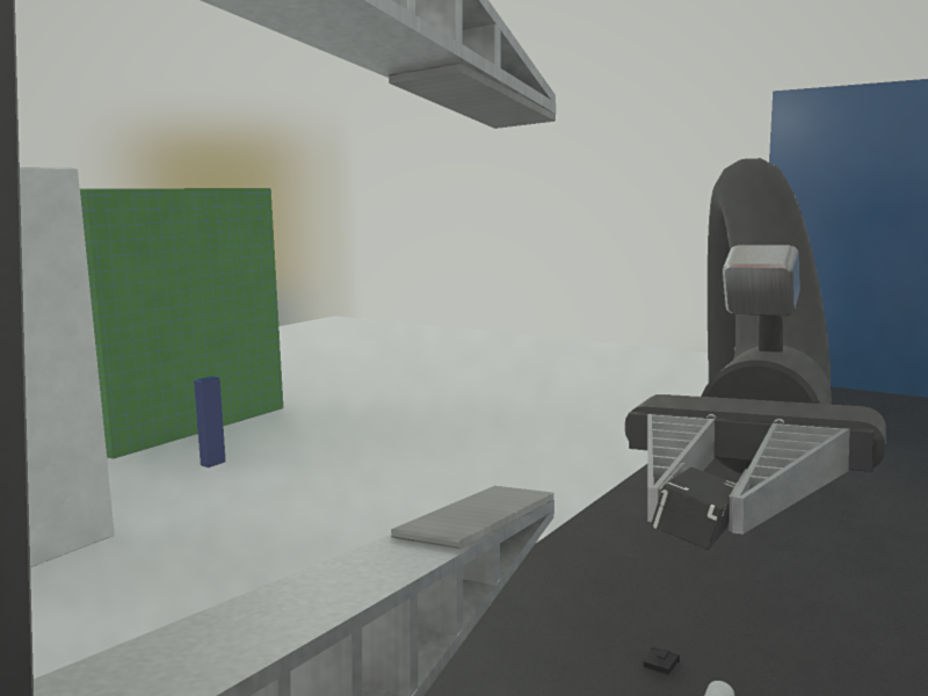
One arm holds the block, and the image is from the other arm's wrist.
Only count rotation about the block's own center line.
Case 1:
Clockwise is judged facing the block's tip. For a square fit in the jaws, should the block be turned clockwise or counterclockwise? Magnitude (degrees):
16 deg counterclockwise
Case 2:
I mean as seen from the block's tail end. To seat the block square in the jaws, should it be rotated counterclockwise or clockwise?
Clockwise
